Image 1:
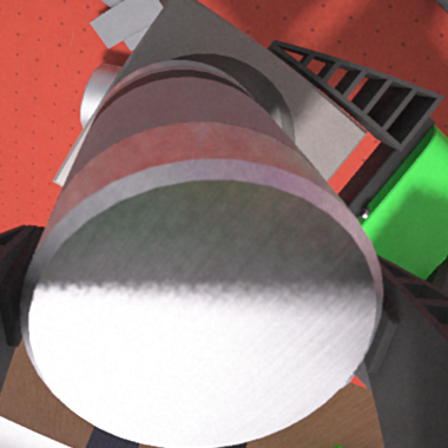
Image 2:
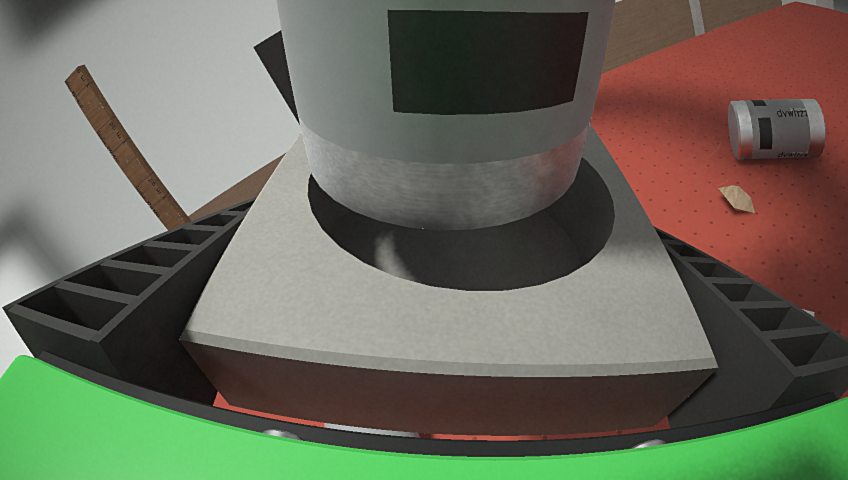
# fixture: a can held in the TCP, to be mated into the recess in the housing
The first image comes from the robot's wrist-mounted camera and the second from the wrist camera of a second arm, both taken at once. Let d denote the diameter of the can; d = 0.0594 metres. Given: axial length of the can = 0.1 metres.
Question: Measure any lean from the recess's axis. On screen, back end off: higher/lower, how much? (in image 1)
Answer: Lower, 4°
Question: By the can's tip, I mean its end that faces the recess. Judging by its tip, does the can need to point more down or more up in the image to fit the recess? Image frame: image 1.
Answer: down
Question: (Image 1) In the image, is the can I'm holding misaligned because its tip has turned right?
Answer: No
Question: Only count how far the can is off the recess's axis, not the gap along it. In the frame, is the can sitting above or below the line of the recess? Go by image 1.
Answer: Above
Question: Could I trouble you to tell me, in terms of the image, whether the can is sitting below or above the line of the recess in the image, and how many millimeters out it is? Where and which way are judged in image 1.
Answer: Above, 0.7 mm
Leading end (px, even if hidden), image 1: (178,144)
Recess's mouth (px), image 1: (204,145)
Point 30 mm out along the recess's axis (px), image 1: (211,169)
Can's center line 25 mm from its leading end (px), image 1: (182,170)
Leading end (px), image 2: (443,143)
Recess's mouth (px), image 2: (464,173)
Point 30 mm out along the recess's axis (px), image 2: (478,30)
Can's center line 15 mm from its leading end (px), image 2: (444,81)
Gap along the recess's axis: 2.5 mm
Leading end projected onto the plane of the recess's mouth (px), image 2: (443,152)
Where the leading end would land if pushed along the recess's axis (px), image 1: (178,143)
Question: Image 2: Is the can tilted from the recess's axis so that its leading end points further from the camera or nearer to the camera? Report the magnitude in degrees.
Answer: 4° further
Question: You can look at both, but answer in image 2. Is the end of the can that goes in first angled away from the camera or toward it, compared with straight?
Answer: away
